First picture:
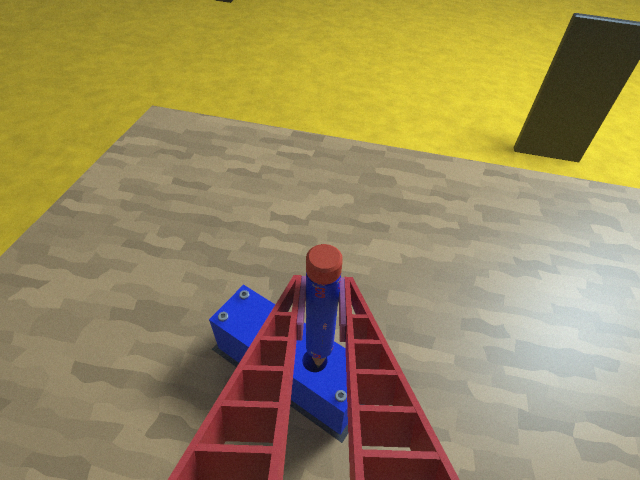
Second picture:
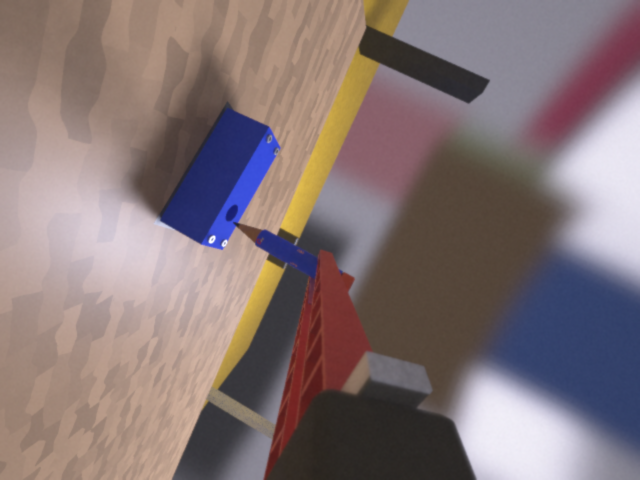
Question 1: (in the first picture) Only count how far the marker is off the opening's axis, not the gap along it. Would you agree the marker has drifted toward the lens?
Yes
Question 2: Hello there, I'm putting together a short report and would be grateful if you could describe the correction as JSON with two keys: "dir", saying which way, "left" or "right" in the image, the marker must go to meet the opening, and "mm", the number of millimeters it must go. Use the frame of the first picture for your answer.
{"dir": "left", "mm": 1.9}
